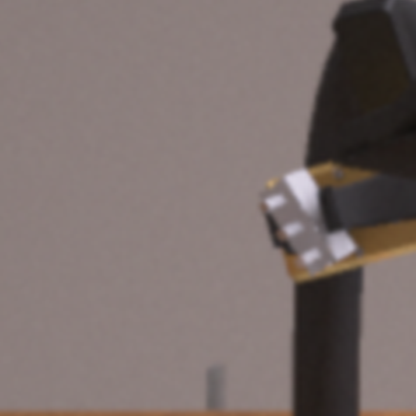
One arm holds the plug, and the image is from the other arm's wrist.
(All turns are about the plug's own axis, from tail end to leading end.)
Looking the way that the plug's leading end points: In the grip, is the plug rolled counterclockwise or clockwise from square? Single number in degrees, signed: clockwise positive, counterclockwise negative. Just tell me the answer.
+17

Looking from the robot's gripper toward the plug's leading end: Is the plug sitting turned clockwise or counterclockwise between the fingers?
clockwise

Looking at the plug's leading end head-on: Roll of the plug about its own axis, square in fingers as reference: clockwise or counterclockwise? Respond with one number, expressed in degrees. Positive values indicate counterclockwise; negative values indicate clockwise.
+17

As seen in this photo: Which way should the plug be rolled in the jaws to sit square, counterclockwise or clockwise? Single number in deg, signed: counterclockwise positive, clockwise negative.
-17
